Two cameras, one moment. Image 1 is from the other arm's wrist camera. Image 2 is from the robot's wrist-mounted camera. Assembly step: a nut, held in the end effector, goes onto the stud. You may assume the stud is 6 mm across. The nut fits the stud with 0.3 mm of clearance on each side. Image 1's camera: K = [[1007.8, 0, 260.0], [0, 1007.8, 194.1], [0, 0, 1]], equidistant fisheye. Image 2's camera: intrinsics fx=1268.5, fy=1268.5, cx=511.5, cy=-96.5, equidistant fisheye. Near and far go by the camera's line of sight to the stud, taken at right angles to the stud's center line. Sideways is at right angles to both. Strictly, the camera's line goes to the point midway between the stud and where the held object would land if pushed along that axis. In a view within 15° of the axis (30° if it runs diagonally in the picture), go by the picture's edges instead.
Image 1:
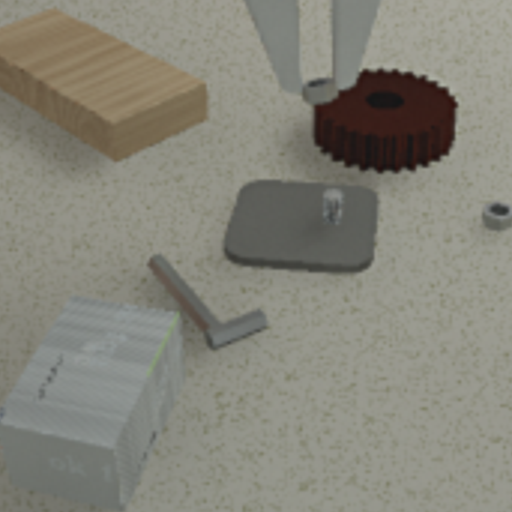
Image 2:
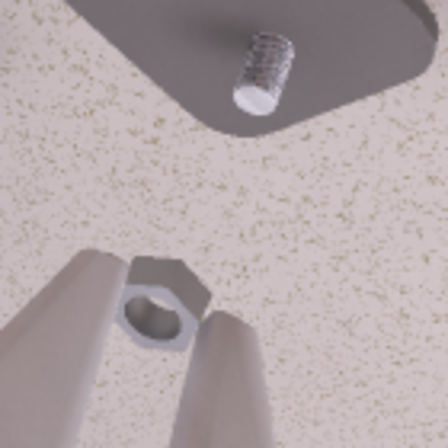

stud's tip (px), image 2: (254, 101)
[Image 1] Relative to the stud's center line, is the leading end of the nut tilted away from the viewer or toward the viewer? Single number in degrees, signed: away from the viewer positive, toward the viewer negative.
-11.1
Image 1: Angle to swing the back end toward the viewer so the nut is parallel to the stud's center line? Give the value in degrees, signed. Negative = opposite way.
11.1
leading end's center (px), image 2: (167, 288)
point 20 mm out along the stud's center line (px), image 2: (211, 225)
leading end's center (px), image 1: (321, 98)
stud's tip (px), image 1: (333, 194)
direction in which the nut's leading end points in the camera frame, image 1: [0.21, 0.91, 0.37]
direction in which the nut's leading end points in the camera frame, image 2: [0.11, -0.41, 0.91]
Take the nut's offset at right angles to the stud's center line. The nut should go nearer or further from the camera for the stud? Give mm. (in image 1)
Nearer, 2.6 mm.
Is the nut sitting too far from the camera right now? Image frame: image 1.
Yes
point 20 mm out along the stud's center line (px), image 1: (334, 139)
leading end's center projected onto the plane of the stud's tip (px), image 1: (320, 189)
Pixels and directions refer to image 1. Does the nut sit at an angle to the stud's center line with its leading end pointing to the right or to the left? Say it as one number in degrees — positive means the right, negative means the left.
11.8
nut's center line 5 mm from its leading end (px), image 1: (317, 83)
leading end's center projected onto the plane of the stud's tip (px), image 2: (243, 75)
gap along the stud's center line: 0.0325 m
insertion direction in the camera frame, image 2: [0.13, -0.64, 0.75]
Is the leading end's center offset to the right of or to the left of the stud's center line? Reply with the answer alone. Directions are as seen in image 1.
left
